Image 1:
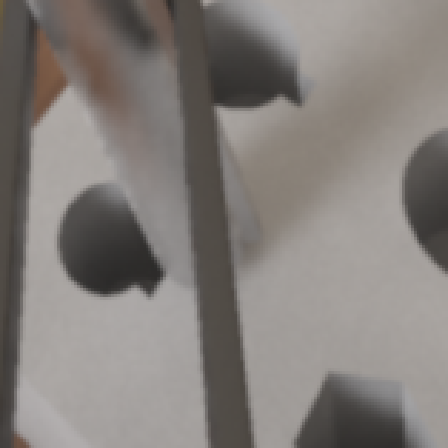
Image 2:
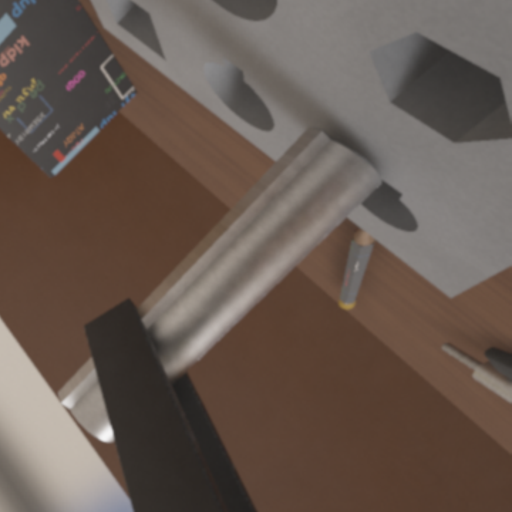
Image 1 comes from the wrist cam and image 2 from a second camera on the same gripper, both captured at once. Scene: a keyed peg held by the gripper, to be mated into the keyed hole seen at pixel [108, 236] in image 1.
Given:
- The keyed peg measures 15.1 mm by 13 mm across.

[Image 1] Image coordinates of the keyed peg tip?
(200, 238)
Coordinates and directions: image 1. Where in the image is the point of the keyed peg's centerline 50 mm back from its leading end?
(96, 12)
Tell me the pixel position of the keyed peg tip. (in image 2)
(347, 158)
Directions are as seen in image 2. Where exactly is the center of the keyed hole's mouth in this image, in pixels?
(379, 202)
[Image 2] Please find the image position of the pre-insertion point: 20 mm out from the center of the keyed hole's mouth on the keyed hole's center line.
(285, 277)
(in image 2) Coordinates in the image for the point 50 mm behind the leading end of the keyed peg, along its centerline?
(142, 364)
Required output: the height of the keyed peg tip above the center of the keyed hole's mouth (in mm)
1.0 mm
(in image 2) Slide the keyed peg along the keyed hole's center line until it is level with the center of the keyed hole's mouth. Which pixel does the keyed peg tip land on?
(352, 153)
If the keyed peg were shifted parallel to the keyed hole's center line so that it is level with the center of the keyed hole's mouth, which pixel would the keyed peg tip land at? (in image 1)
(201, 241)
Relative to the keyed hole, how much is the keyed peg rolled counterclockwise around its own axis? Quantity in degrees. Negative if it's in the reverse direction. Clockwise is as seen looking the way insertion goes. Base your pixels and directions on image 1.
+40
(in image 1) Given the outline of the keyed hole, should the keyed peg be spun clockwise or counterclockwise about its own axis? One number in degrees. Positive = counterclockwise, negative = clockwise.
-40
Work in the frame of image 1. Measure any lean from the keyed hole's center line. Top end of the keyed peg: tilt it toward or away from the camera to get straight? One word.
toward
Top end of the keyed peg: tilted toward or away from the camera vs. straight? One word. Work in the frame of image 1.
away
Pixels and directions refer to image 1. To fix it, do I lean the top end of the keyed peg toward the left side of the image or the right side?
Right side
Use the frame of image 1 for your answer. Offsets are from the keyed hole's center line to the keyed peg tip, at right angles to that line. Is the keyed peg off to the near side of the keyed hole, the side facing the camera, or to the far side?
near
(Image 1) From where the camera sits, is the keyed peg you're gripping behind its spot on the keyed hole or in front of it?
In front
